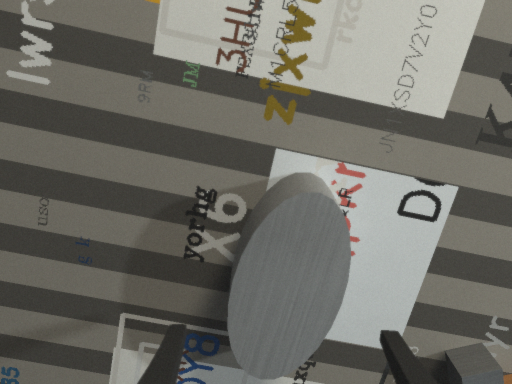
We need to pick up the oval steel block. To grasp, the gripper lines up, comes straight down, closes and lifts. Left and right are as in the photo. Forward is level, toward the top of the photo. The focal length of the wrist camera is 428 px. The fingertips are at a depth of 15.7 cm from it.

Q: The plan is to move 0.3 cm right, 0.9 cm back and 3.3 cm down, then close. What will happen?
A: The fingers miss it, and close on air.
